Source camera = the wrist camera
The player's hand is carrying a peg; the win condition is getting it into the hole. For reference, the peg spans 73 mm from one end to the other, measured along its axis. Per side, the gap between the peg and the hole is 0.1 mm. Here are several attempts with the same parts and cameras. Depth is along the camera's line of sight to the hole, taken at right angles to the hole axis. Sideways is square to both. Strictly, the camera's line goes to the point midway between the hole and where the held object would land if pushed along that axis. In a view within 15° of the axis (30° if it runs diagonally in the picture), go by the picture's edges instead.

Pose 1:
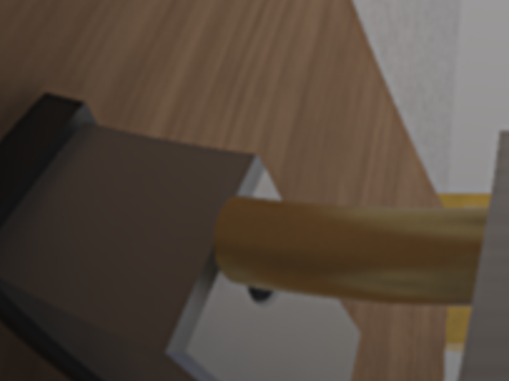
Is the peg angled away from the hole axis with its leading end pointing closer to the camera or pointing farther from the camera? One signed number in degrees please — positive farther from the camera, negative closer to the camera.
+2
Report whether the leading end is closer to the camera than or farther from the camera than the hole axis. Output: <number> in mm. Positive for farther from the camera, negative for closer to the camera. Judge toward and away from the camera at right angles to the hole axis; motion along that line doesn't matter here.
-14.9
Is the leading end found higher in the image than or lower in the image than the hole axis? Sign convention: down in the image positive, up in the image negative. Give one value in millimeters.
-3.2
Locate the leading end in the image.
(239, 239)
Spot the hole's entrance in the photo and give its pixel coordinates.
(266, 264)
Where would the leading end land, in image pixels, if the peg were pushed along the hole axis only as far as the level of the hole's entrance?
(221, 236)

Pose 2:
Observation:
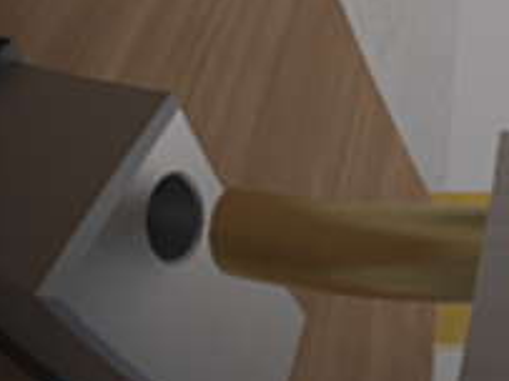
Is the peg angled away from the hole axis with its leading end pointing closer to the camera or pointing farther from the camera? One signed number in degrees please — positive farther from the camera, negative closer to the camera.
0
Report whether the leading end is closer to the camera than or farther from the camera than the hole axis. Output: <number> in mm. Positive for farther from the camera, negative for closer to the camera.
0.0
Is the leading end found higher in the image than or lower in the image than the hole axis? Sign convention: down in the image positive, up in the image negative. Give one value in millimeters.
0.0
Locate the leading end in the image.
(234, 231)
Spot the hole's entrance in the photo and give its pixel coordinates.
(176, 219)
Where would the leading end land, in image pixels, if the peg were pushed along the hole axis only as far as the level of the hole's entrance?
(176, 219)

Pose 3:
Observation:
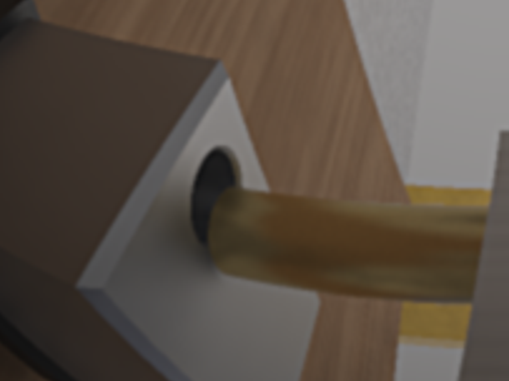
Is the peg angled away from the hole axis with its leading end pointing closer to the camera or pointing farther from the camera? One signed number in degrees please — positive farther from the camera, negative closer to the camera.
+4
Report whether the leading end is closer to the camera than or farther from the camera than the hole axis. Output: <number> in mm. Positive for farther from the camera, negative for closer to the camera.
+4.7
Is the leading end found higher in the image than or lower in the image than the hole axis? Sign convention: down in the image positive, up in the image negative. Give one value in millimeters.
+4.2
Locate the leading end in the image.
(234, 231)
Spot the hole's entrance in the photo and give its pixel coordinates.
(218, 197)
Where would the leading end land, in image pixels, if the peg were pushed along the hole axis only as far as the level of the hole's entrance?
(229, 230)

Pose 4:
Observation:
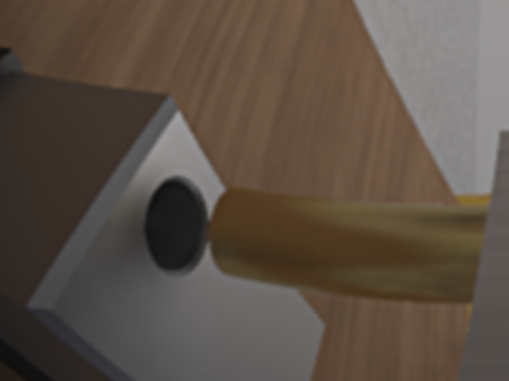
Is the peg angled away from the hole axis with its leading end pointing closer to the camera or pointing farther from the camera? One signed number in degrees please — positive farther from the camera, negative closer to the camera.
-3
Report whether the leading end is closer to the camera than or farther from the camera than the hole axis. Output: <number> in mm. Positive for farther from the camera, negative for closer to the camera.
+3.2
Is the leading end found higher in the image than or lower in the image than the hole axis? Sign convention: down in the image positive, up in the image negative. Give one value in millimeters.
-0.8
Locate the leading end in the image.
(234, 231)
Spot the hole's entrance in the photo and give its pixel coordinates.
(179, 226)
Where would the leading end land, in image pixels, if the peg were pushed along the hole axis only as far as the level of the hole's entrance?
(192, 224)

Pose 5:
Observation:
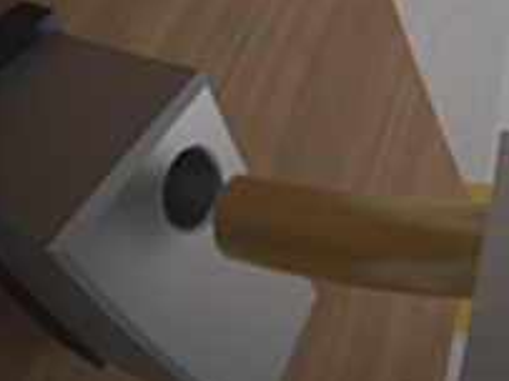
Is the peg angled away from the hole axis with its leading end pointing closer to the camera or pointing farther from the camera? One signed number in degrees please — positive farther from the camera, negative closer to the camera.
0
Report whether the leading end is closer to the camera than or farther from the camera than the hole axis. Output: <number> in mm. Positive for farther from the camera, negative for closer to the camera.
-1.1
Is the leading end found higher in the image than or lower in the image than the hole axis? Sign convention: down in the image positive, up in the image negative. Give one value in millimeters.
+1.9
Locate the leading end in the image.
(239, 217)
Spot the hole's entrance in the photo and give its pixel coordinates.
(194, 190)
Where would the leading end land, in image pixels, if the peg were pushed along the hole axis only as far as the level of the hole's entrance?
(187, 200)

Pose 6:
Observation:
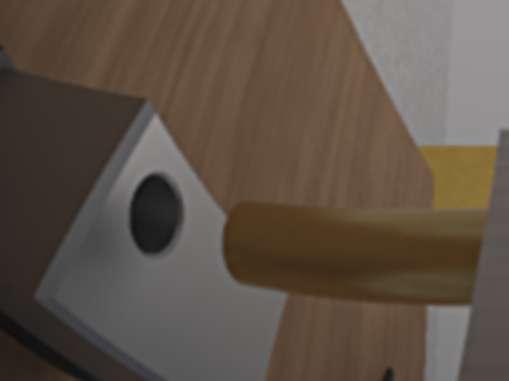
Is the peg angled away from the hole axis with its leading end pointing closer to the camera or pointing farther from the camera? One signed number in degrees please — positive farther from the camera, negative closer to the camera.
+6
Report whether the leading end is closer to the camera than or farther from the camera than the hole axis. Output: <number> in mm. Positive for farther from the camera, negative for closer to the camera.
-1.2
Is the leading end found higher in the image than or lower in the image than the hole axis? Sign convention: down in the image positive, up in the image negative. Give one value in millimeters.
+1.1
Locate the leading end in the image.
(248, 243)
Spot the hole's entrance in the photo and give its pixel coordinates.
(158, 215)
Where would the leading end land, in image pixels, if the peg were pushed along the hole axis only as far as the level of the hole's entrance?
(152, 221)

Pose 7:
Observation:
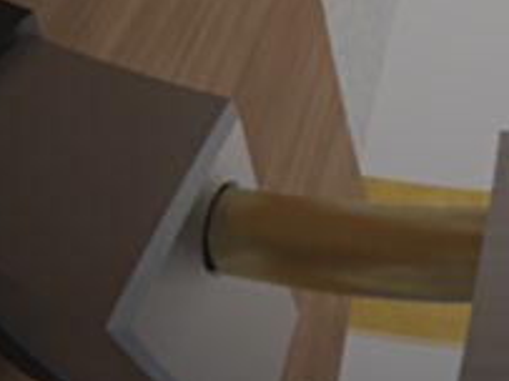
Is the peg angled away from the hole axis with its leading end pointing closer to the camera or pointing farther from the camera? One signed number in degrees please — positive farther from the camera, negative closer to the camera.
+9
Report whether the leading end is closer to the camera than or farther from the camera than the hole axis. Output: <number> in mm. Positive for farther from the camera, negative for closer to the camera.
0.0
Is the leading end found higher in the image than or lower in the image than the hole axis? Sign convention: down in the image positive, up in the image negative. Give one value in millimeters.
-0.1
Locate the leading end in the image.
(234, 231)
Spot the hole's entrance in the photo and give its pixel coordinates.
(224, 229)
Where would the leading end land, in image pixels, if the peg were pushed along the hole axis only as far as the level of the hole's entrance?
(224, 229)

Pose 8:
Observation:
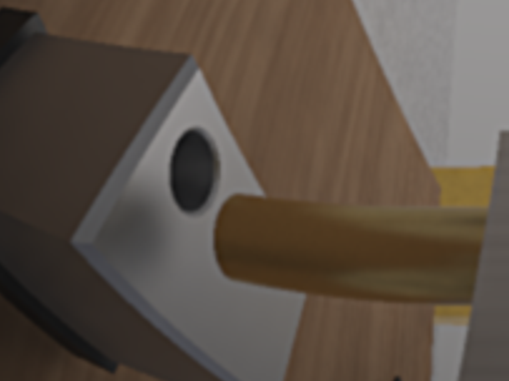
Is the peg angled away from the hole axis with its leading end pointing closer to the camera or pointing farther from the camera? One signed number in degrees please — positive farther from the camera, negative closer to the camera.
+2
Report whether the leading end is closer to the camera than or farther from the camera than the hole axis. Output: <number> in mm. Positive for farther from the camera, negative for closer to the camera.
-4.6
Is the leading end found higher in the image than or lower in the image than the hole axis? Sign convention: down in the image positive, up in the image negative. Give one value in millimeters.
+8.7
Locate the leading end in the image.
(238, 237)
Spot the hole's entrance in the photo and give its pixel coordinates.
(196, 172)
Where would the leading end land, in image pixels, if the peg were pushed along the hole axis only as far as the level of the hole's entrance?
(174, 223)
